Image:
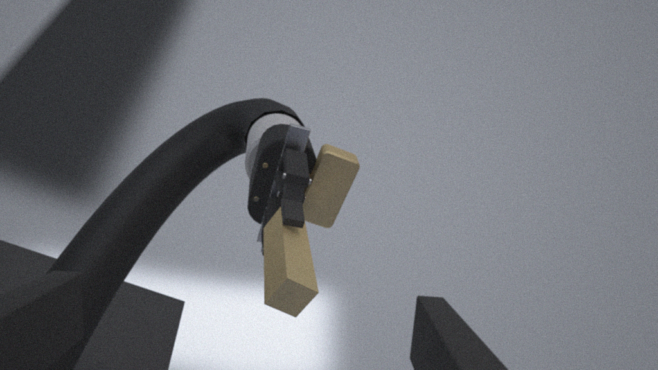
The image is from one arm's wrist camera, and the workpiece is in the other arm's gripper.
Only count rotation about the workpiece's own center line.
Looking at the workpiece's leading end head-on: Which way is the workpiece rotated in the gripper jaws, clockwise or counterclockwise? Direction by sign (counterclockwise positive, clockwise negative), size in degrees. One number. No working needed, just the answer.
-20

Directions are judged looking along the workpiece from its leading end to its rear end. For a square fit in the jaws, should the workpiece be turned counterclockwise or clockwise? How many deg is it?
counterclockwise, 20 degrees
